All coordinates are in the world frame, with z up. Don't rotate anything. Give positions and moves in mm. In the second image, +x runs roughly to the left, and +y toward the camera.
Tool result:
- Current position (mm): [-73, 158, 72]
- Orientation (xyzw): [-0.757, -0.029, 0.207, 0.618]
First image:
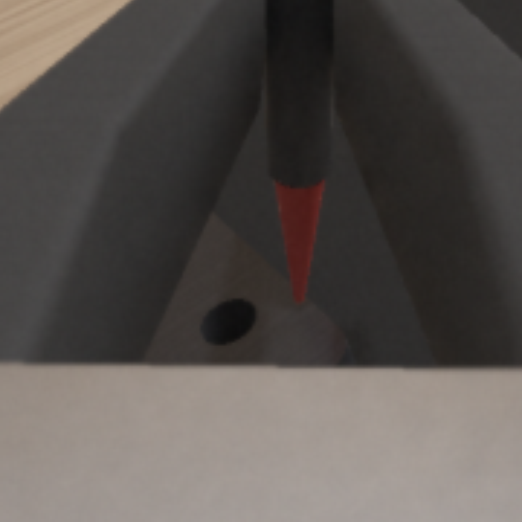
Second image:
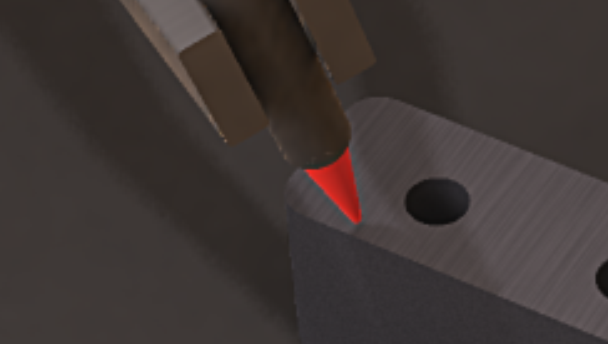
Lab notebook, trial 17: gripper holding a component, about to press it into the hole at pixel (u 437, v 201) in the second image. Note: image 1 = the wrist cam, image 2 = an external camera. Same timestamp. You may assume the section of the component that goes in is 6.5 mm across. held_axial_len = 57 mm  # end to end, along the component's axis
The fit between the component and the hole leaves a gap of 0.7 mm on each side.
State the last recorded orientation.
[-0.757, -0.029, 0.207, 0.618]

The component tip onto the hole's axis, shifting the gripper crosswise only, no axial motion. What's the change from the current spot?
[-10, -3, 0]

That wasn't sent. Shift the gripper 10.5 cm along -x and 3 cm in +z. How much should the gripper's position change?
[-105, 0, 30]
